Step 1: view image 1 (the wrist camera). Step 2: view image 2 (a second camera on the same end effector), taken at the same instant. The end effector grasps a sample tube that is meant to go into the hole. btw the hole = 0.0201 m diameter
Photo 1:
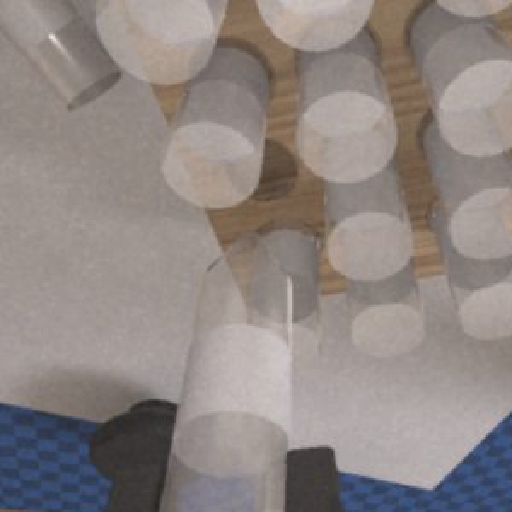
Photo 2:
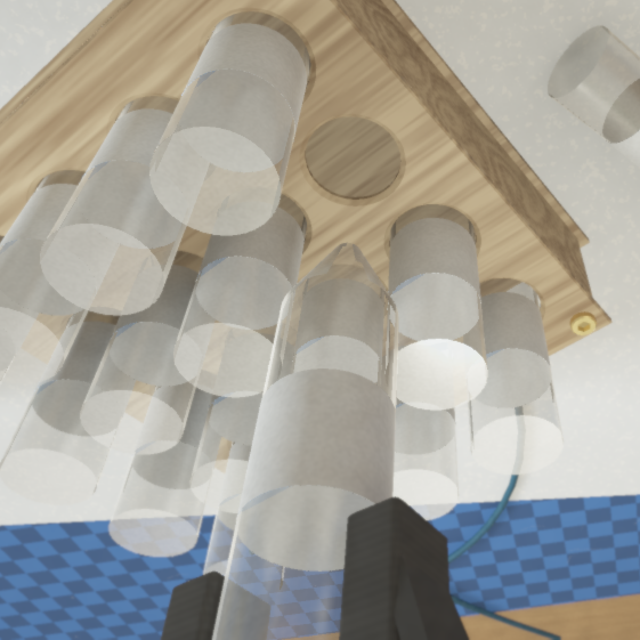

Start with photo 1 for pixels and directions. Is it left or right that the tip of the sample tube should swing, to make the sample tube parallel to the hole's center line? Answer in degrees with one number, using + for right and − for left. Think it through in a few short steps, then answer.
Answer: Tip at (251, 239)
50 mm back along its center line: (235, 412)
If it were straight, that would be at (231, 413)
The difference has a component of 3.6 px right
At about 5.79 px/mm, that's 3.6 / 5.79 = 0.6 mm
Its back end leans asin(0.6 / 50) = 1° that way, so its tip points left
=> 1
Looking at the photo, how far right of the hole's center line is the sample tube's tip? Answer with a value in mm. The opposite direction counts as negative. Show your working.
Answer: Tip at (251, 239), hole at (262, 173)
Gap along the axis ≈ 31.1 mm
Pushed straight in, it lands at (259, 171)
Its miss has a component of 3.0 px left
Scale that way ≈ 3.63 px/mm
Offset = 3.0 / 3.63 = 0.8 mm
=> -0.8
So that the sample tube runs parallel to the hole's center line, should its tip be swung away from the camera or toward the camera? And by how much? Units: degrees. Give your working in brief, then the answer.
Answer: If it were straight, the sample tube would be seen about 38° from end-on
It's seen about 37° from end-on
Its back end leans 38 - 37 = 1° toward the camera, so its tip points away from the camera
=> 1° toward
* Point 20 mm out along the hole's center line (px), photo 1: (257, 214)
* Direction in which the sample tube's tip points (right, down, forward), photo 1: [-0.06, -0.65, 0.76]
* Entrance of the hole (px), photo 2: (352, 162)
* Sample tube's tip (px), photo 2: (347, 253)
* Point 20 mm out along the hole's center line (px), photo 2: (346, 216)
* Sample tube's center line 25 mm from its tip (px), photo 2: (336, 351)
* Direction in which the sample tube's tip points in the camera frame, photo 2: [-0.03, -0.66, 0.75]
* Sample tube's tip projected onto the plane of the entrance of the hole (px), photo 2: (357, 163)
